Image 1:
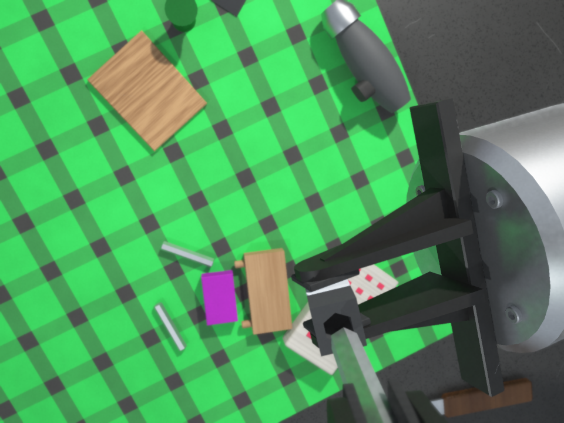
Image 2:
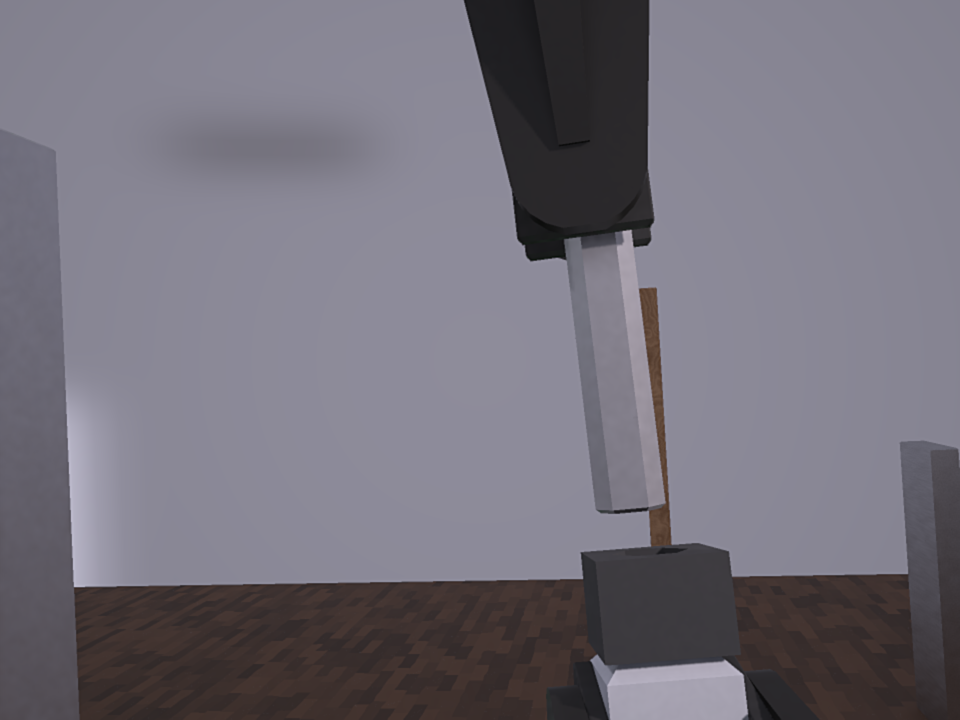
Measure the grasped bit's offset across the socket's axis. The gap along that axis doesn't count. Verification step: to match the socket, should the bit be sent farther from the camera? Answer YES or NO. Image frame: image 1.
NO
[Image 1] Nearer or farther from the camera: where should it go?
nearer
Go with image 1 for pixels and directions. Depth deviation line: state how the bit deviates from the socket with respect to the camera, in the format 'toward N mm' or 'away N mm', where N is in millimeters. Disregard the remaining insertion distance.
away 2 mm
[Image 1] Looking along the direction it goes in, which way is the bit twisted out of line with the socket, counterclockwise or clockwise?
It's twisted 10° clockwise out of line.
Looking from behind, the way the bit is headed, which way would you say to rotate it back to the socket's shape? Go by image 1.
Counterclockwise.
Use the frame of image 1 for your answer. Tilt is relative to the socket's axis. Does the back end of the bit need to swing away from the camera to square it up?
No
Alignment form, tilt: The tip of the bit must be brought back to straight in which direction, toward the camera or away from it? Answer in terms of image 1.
The tip must be brought back 2° away from the camera.
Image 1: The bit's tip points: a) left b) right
a
